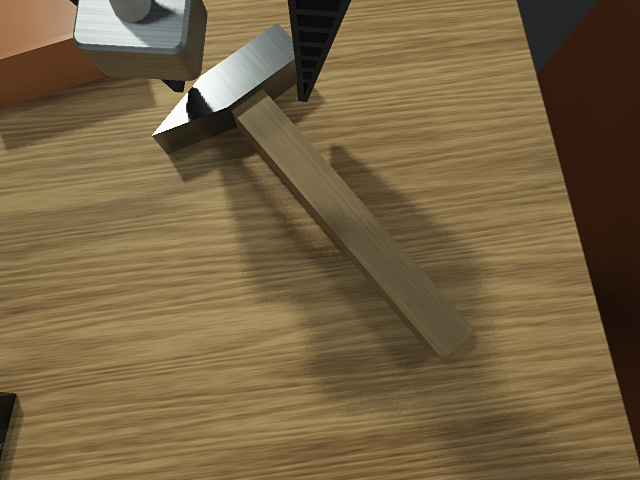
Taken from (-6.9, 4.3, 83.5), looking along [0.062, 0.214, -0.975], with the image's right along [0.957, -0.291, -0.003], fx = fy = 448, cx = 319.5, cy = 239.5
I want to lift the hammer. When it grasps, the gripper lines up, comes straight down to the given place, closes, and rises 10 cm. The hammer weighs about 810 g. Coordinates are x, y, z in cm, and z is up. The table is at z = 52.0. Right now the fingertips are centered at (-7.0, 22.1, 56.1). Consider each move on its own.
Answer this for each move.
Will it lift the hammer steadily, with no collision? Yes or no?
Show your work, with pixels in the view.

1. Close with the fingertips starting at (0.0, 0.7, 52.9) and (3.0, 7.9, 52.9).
Open fingertips: (437, 364) and (442, 249)
Their height above the table: 0.9 cm
Way in: clear.
The fingers overlap it by 1.5 cm from their tips.
Width at the pads: 4.8 cm
Once gripped, the pads press on it about 20° from head-on.
Weight: about 810 g
Center of mass: (251, 101), 20.7 cm horizontally from the middle of where it's gripped
That's more twist than the pads can resist.
Answer: No

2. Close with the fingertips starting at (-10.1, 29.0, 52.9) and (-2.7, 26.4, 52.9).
Open fingertips: (189, 43) and (289, 47)
Their height above the table: 0.9 cm
Way in: a finger hits the hammer at (287, 38).
Answer: No
